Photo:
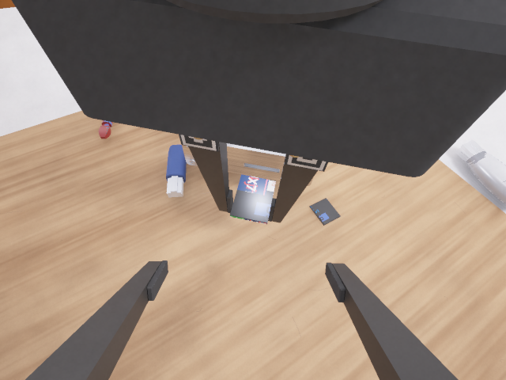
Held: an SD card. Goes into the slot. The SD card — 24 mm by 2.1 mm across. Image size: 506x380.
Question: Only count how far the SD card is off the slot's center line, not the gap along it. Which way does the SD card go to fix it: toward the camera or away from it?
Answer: Away from the camera, 3.4 mm.
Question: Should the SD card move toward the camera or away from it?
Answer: away
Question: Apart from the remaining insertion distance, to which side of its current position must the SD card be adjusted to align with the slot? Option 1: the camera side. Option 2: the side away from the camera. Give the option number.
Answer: 2
